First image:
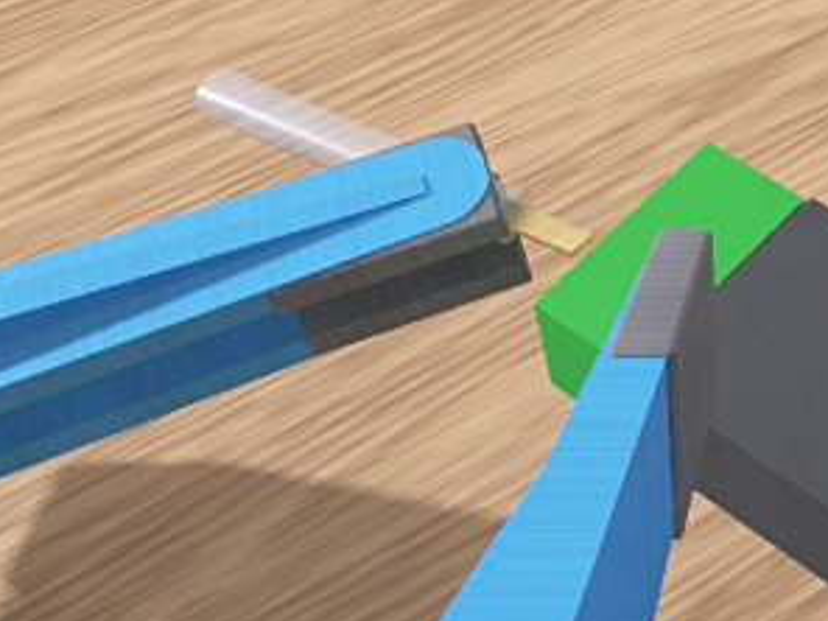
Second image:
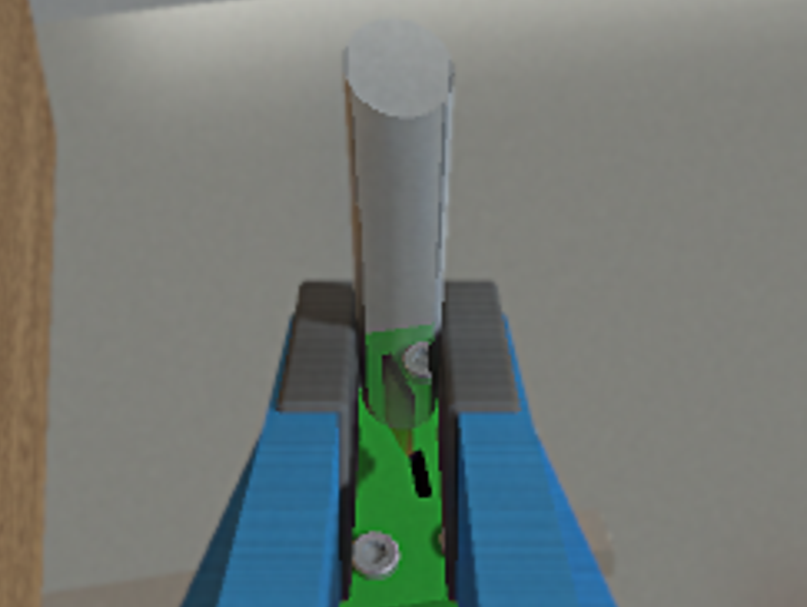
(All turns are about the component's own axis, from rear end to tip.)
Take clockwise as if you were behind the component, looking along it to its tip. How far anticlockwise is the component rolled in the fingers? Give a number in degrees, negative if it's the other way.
27
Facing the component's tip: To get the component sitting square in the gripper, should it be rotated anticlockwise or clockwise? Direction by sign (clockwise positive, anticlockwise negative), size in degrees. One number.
-27
